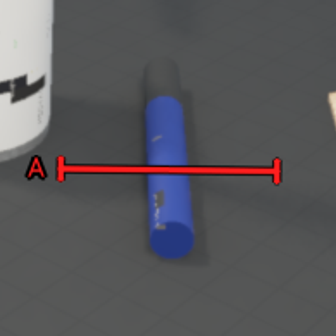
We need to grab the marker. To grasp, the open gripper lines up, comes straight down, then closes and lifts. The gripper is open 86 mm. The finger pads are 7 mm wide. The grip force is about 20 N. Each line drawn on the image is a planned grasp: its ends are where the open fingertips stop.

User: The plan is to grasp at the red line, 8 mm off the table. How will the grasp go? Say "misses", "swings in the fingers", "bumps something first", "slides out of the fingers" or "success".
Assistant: success
